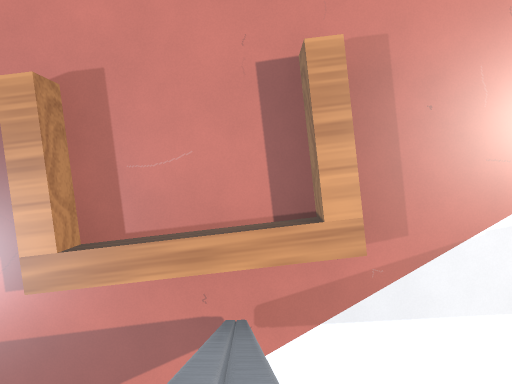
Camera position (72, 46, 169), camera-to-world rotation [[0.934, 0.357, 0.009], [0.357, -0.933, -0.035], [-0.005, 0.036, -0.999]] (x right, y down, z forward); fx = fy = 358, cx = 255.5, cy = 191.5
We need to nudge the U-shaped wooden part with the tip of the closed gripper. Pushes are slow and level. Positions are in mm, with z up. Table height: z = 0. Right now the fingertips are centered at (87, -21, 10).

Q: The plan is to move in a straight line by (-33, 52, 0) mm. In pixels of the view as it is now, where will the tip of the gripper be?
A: (207, 195)

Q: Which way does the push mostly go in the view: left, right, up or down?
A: up

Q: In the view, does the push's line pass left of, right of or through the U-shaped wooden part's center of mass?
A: Right of it

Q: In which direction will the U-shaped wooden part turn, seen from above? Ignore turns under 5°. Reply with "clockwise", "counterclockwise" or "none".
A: counterclockwise

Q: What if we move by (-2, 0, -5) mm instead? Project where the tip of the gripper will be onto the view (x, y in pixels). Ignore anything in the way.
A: (233, 323)

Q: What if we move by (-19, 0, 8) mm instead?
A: (193, 322)

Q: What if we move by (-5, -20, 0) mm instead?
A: (210, 366)
